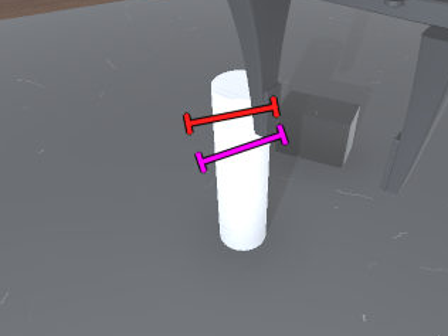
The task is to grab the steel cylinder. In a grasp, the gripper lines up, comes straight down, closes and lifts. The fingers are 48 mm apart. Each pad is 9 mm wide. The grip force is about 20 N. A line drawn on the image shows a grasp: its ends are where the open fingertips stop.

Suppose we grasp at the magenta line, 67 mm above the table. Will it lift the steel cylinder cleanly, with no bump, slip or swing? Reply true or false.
true
